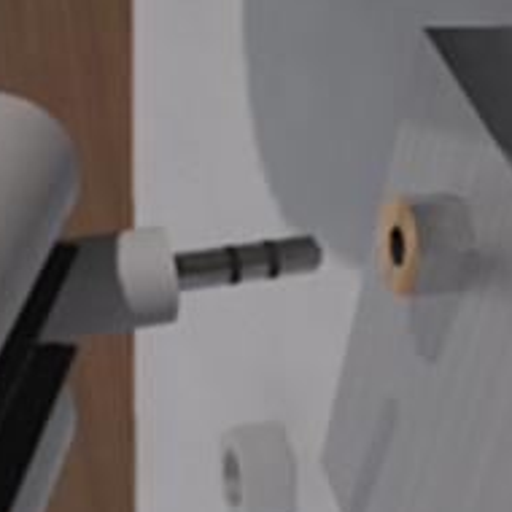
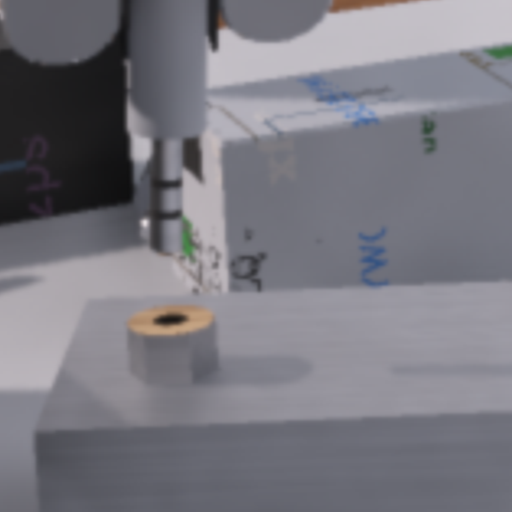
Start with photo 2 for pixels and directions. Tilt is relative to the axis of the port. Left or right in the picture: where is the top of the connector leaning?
Right
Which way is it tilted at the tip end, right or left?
left
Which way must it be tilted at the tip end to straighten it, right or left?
right
